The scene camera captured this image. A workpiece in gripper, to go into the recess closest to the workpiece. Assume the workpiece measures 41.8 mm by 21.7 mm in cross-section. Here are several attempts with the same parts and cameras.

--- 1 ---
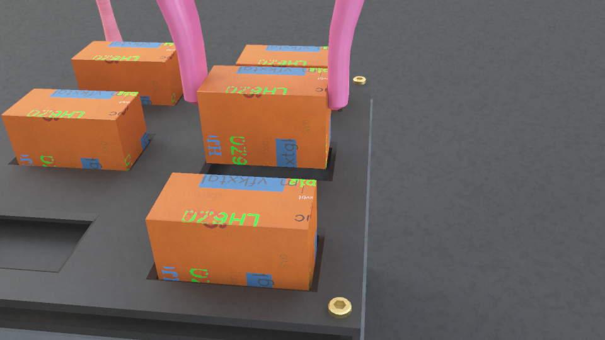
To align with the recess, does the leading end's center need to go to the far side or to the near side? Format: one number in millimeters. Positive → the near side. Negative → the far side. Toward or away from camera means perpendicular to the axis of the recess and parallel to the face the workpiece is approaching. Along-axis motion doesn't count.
0
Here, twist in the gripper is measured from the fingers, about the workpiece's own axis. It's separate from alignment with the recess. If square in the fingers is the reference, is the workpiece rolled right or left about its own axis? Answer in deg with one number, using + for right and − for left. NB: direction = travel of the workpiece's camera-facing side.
0
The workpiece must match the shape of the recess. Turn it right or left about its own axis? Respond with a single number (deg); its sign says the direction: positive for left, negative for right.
0

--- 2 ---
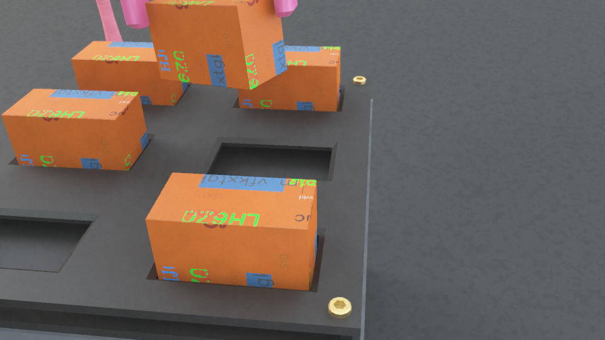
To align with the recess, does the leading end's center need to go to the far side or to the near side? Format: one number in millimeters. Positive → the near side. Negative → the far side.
18
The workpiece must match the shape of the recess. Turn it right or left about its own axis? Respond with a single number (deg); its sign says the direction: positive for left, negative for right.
-25

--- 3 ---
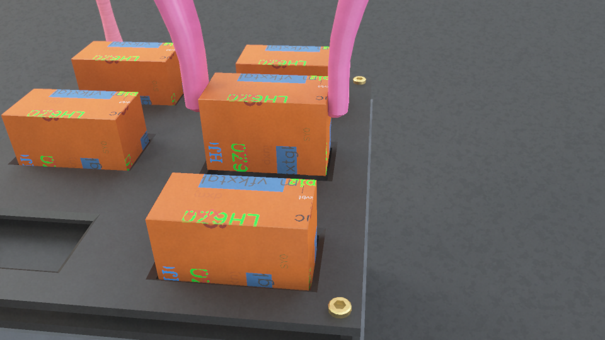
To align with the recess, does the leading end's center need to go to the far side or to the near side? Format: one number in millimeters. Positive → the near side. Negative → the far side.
0
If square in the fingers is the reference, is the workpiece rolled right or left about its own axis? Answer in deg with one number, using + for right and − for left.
0
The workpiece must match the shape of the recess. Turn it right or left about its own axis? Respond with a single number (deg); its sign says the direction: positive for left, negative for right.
0

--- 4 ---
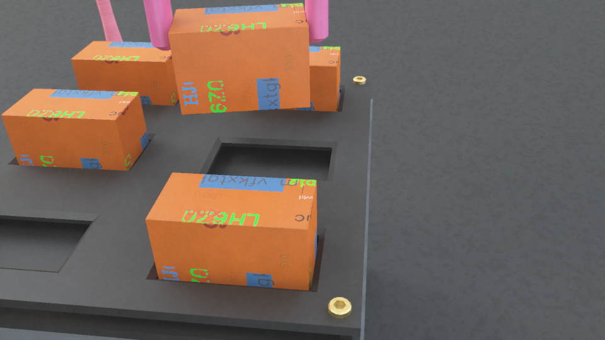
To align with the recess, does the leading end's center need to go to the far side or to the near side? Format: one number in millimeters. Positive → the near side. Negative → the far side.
2
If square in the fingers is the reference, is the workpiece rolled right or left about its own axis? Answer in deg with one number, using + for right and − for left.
0
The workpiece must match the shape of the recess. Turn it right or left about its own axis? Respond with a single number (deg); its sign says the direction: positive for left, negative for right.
12

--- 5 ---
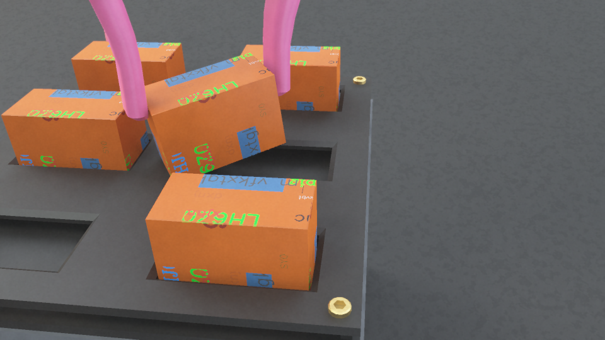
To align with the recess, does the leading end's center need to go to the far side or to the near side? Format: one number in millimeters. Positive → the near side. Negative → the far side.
4
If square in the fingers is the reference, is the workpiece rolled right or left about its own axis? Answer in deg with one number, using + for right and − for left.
0
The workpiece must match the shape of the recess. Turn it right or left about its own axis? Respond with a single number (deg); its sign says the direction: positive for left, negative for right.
33

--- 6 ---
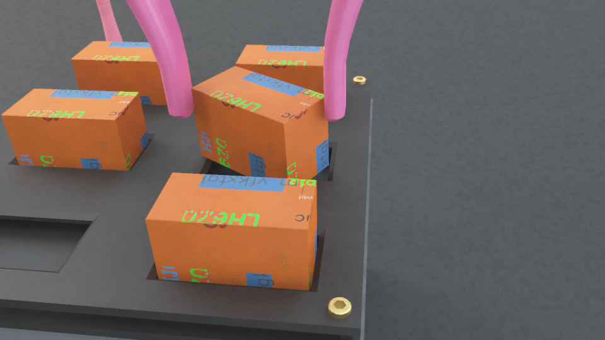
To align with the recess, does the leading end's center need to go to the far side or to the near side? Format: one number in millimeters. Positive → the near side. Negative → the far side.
-3
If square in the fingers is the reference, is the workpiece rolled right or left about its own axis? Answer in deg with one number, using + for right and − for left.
-32
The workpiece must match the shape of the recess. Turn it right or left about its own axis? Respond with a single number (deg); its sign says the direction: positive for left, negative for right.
-32

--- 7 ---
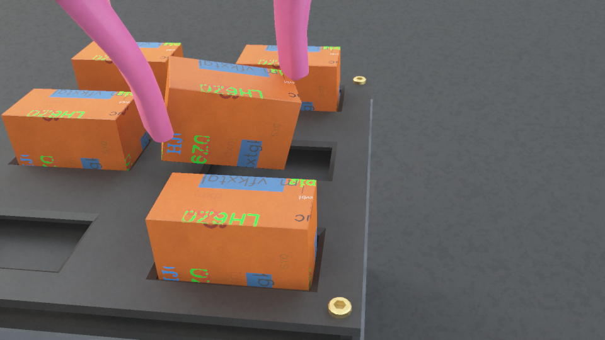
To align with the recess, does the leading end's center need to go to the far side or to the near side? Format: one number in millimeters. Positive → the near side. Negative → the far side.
0
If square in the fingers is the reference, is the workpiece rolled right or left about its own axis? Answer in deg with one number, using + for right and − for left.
-24
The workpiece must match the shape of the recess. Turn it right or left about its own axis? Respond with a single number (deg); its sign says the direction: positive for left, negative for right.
18

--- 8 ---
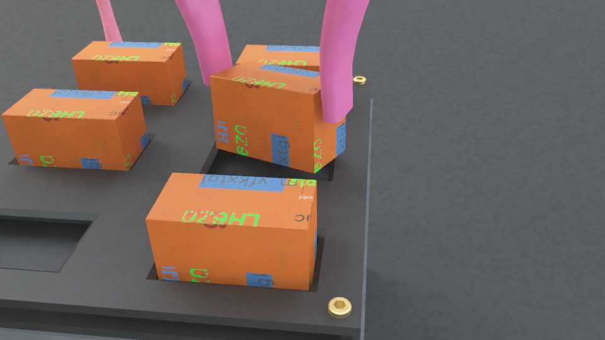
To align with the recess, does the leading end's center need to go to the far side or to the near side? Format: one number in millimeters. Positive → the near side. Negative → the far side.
1
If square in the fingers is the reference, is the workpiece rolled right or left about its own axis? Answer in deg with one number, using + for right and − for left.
-1
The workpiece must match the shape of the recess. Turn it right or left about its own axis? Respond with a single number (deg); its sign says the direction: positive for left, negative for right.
-25
